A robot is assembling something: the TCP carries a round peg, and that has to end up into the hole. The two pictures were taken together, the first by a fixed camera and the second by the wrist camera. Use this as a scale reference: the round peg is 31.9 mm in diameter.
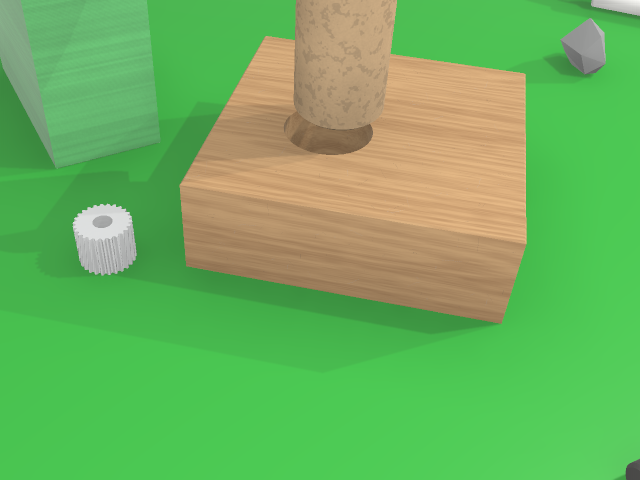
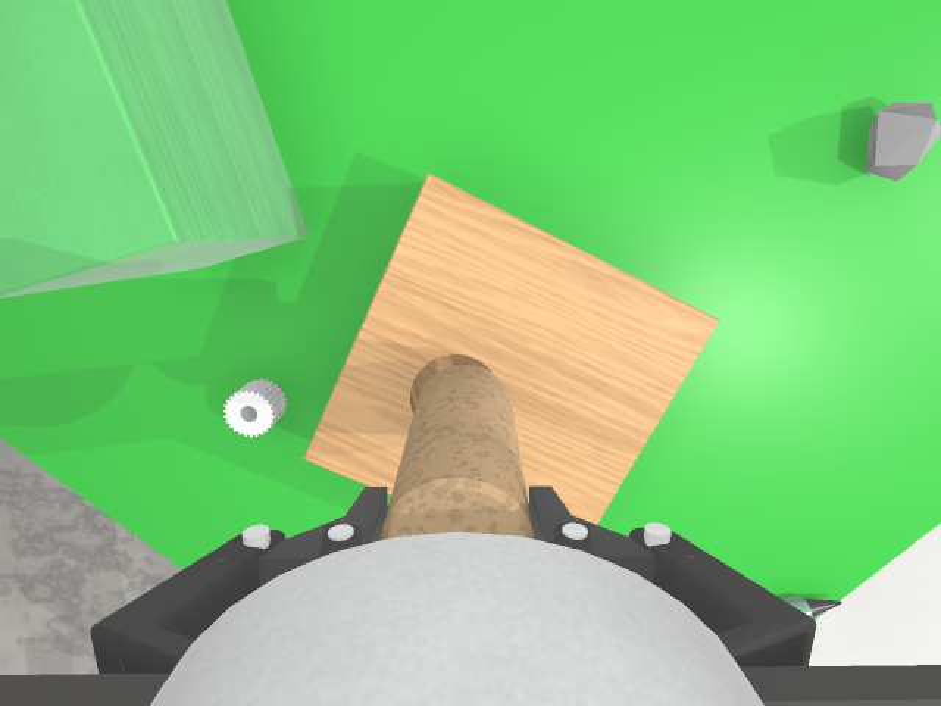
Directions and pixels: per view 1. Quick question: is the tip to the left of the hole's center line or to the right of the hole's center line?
right
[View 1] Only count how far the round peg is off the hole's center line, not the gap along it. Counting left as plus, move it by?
3 mm
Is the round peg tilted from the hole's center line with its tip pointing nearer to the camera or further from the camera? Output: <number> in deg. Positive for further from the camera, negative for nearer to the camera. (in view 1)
+4
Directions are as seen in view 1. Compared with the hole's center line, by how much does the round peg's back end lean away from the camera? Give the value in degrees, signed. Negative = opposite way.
-4
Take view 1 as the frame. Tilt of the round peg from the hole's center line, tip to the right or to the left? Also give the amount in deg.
0°
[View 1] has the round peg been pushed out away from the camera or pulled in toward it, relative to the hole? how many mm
pushed out away from the camera, 1 mm
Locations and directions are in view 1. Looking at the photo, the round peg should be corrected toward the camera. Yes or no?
Yes
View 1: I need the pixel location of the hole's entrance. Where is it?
(328, 129)
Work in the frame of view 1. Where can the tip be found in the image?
(338, 105)
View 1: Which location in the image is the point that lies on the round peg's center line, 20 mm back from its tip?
(342, 56)
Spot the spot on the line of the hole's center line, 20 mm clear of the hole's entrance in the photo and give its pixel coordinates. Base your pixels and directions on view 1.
(332, 79)
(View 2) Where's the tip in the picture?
(464, 407)
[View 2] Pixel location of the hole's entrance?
(455, 398)
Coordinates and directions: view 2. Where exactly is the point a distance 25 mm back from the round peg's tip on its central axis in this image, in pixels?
(462, 442)
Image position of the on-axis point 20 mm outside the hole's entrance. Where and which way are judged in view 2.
(455, 418)
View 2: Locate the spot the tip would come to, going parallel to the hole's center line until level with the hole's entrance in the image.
(464, 398)
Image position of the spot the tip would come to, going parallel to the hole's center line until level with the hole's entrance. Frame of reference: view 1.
(336, 128)
